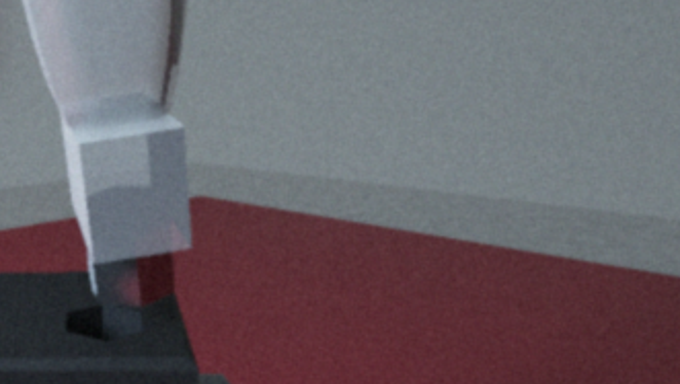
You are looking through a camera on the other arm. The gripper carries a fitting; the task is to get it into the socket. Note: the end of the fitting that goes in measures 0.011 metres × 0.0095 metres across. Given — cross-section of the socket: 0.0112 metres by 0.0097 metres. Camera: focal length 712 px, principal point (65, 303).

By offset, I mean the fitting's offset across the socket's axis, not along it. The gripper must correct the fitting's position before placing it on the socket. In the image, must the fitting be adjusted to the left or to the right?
To the left

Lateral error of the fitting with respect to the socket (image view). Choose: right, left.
Right

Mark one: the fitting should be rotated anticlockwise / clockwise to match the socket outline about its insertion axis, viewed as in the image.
clockwise

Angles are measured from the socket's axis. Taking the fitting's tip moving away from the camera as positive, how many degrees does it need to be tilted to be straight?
-3°

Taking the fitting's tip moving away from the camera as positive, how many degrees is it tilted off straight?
3°

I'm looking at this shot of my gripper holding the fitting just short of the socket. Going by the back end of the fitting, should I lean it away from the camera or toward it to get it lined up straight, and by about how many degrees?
Away from the camera, 3°

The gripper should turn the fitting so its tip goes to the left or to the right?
So the tip goes to the left.

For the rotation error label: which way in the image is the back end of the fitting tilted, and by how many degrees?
Left, 7°

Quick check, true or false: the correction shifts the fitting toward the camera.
False
